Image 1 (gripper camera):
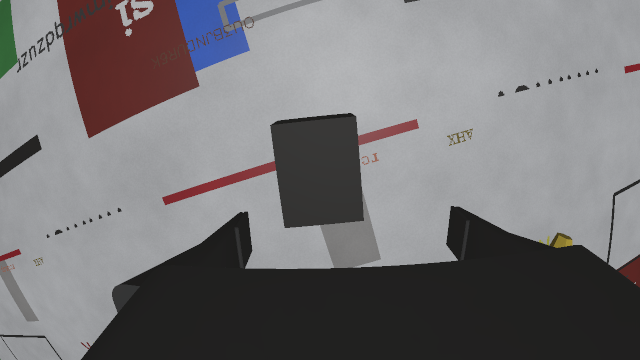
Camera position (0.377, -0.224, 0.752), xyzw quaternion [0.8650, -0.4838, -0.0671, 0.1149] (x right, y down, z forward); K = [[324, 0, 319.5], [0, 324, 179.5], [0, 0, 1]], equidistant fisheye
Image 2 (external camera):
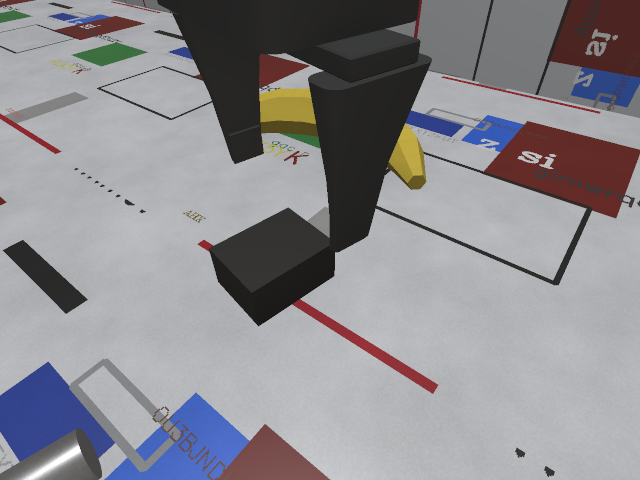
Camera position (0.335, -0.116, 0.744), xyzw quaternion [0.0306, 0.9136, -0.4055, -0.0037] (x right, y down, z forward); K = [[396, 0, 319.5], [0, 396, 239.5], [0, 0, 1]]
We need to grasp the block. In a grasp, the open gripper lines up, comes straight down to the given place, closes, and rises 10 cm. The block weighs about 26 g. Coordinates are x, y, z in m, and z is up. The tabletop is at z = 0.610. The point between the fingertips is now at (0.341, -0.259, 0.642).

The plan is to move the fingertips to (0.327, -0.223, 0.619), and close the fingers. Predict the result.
A finger hits the block on the way in.

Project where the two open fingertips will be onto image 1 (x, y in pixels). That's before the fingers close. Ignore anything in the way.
(181, 195) and (347, 192)
